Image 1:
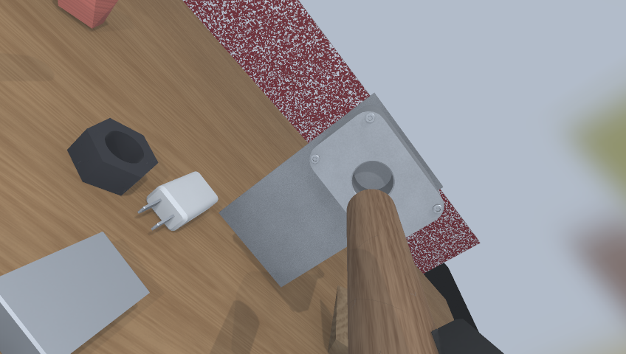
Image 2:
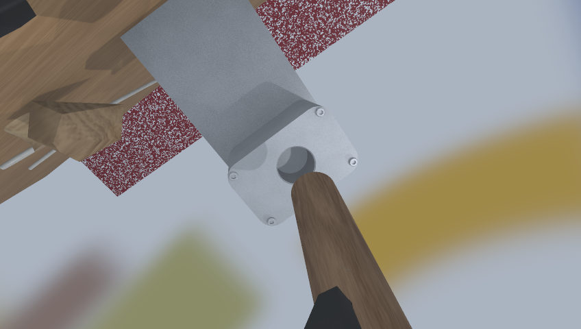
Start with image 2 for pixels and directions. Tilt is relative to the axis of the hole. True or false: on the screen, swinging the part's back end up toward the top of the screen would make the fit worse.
False

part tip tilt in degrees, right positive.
4
